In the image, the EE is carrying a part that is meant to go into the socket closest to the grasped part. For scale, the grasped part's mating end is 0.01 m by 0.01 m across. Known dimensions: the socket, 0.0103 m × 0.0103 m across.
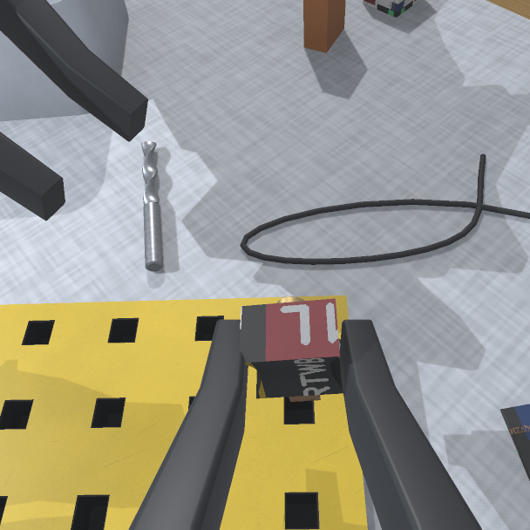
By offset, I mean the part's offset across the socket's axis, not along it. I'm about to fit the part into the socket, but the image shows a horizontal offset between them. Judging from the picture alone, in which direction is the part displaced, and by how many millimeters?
Right, 2.5 mm.
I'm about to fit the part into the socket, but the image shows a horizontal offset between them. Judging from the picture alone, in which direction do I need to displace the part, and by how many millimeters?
Left, 2.5 mm.
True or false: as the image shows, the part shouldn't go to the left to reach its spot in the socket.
False
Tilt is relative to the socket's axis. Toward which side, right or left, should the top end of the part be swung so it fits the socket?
right
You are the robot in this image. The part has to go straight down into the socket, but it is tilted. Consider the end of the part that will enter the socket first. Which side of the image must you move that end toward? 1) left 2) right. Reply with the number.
1
